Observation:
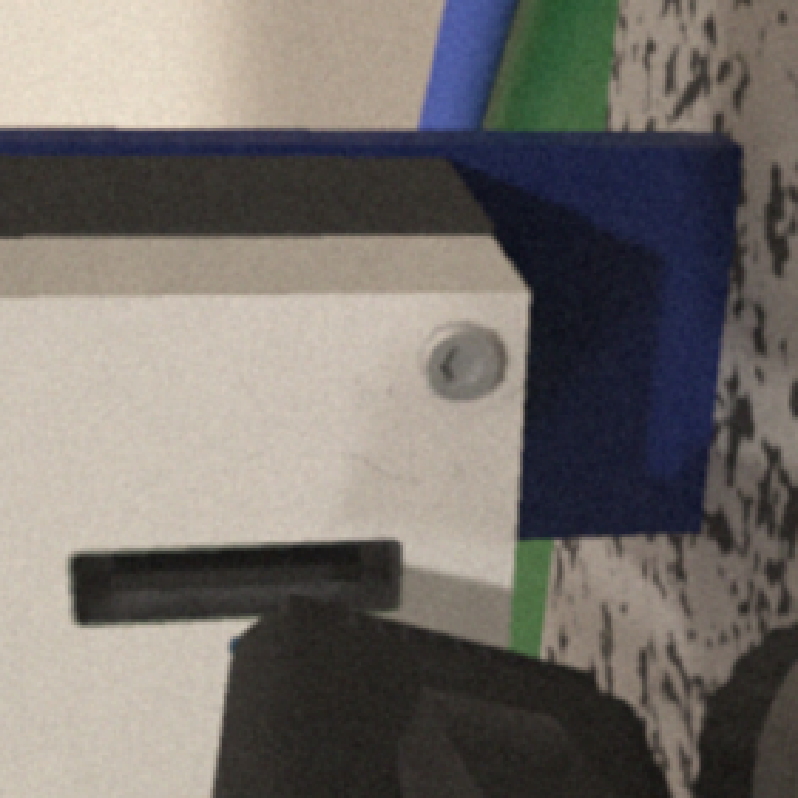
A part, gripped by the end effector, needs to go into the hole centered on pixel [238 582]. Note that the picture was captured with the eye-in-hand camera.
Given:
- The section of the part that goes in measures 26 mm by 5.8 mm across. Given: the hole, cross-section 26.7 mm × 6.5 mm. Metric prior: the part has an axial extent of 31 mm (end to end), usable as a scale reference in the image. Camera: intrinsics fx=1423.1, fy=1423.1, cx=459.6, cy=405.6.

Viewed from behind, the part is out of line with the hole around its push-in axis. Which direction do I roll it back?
Counterclockwise

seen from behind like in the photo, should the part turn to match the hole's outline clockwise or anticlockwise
anticlockwise

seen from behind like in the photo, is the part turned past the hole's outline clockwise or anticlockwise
clockwise

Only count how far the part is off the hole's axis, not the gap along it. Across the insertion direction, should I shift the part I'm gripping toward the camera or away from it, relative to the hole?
I should shift it toward the camera.

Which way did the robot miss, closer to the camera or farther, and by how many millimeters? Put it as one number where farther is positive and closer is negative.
+5.4 mm

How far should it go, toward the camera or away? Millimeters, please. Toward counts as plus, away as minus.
+5.4 mm

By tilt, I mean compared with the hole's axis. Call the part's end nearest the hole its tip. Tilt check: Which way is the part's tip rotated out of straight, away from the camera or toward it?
The tip is rotated 4° away from the camera.

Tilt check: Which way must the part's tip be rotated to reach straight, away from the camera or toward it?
The tip must be rotated 4° toward the camera.

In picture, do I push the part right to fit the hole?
No

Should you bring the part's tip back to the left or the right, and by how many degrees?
The left, 4°

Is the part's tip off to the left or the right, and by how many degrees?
The right, 4°
